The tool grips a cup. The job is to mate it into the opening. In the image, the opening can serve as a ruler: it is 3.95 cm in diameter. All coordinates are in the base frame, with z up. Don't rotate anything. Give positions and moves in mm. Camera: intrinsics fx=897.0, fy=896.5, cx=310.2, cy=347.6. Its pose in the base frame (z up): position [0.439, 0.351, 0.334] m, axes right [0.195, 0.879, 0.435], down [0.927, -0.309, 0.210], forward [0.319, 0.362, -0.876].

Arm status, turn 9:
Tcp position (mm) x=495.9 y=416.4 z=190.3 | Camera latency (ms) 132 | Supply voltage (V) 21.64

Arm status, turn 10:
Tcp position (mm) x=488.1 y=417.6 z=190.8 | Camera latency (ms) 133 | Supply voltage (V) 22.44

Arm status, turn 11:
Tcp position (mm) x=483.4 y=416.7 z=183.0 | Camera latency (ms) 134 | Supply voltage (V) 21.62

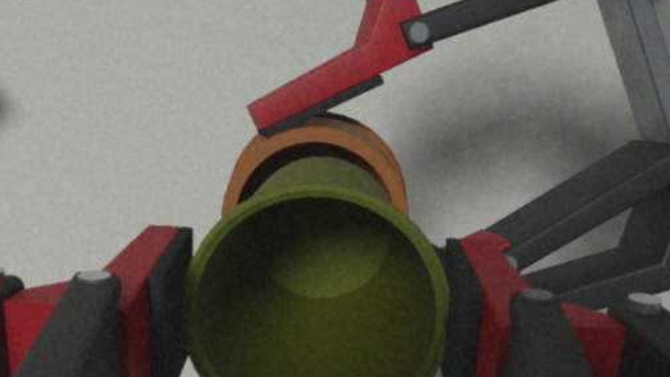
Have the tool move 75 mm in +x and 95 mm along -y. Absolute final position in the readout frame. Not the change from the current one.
x=558.4 y=321.7 z=183.0

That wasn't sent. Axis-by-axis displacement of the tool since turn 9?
x=-12.5 y=0.3 z=-7.3

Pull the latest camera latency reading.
134 ms

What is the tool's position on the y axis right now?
416.7 mm
